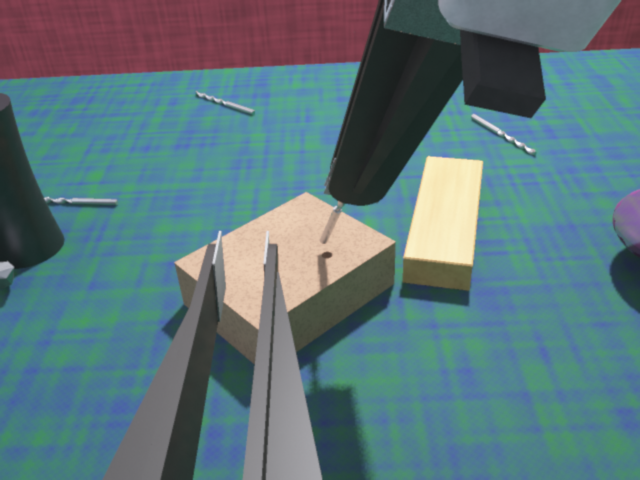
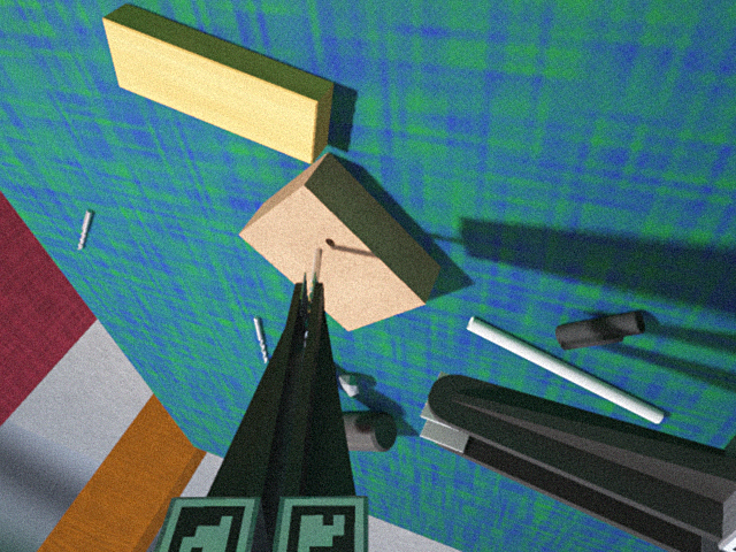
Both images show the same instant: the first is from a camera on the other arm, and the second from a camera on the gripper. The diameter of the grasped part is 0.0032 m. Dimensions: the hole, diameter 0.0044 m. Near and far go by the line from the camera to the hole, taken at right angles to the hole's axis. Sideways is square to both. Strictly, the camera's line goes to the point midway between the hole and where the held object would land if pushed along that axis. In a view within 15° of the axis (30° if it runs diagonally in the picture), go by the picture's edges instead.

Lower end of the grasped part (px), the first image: (323, 241)
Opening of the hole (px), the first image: (327, 255)
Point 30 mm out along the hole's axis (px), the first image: (323, 190)
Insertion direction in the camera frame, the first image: [0.05, 0.80, 0.60]
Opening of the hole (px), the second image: (330, 242)
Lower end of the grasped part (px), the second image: (318, 250)
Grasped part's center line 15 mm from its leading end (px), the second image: (316, 270)
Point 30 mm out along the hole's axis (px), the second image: (296, 296)
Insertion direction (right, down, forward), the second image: [0.37, -0.71, 0.60]
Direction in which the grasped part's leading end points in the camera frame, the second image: [-0.01, -0.55, 0.83]
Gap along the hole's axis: 5 mm
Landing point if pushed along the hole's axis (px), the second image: (323, 242)
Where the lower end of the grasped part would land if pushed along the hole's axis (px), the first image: (323, 250)
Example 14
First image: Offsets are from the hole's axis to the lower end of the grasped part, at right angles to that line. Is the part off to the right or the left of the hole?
It's off to the left.
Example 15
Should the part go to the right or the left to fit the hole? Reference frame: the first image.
It should go to the right.
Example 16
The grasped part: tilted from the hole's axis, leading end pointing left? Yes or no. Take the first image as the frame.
Yes
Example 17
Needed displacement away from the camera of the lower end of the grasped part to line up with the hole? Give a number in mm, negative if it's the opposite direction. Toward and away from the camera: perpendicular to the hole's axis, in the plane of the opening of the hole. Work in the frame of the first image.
-3
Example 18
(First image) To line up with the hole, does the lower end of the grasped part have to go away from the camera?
No
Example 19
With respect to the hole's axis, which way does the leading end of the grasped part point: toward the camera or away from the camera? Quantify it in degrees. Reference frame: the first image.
Away, 24 degrees
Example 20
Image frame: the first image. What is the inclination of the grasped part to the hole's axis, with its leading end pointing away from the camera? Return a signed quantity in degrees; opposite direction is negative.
24
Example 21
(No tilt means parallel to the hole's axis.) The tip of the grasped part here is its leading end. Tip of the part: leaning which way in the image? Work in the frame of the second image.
Left
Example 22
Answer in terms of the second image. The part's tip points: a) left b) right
a
